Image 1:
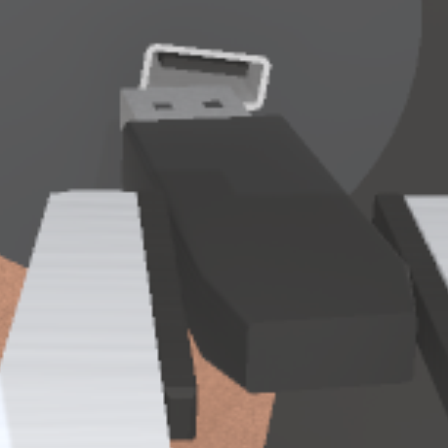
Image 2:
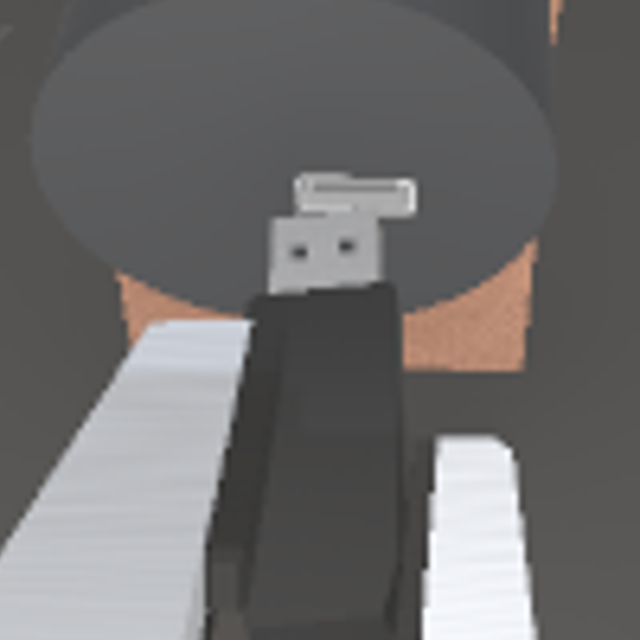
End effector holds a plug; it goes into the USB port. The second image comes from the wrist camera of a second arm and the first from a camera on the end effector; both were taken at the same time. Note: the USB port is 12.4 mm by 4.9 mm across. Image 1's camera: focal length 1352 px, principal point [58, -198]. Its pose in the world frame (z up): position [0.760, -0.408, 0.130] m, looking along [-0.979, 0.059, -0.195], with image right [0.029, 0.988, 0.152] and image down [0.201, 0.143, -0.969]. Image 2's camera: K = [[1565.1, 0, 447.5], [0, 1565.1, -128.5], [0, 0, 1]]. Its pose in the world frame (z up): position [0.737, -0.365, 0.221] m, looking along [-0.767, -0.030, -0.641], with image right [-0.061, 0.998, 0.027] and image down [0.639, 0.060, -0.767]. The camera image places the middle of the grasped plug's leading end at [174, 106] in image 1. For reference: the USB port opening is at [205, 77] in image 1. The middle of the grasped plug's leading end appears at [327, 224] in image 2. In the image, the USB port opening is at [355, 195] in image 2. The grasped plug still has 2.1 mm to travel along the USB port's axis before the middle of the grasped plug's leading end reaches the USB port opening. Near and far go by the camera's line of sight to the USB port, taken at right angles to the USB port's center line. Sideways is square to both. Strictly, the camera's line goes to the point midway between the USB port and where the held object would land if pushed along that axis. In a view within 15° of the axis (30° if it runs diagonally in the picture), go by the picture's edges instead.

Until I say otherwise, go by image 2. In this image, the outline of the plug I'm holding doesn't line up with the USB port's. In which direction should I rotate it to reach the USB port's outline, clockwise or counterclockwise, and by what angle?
Clockwise, 7°.

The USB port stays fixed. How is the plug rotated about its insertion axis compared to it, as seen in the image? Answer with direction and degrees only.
counterclockwise 7 degrees

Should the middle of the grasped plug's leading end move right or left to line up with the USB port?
right

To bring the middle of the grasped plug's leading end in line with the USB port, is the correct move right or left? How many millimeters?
right, 3.0 mm

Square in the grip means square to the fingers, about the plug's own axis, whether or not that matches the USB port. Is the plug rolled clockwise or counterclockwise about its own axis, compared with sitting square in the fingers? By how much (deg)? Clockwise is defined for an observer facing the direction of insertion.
0°

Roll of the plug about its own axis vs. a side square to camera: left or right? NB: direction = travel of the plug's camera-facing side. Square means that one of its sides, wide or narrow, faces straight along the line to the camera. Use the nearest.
left

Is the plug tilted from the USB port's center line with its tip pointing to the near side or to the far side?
far side

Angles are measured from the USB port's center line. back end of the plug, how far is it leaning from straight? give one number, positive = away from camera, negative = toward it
-5°

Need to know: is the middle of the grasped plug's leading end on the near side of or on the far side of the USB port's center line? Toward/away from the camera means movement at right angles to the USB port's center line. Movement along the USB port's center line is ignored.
far side

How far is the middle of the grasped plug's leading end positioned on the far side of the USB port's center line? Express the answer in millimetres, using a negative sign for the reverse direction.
3.1
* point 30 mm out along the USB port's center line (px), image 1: [264, 215]
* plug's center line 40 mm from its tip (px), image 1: [291, 289]
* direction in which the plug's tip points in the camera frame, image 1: [-0.15, -0.14, 0.98]
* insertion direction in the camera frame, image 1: [-0.07, -0.21, 0.98]
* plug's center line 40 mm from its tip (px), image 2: [321, 543]
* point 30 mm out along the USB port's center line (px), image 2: [335, 431]
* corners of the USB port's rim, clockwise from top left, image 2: [301, 180], [409, 183], [408, 210], [303, 206]
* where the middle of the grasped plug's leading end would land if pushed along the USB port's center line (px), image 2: [328, 209]
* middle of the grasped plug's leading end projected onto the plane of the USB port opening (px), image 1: [171, 97]

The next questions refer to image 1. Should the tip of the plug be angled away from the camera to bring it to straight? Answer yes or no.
no

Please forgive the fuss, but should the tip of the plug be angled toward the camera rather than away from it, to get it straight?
Yes

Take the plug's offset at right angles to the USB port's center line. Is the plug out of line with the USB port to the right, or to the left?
left

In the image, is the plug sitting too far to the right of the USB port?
No
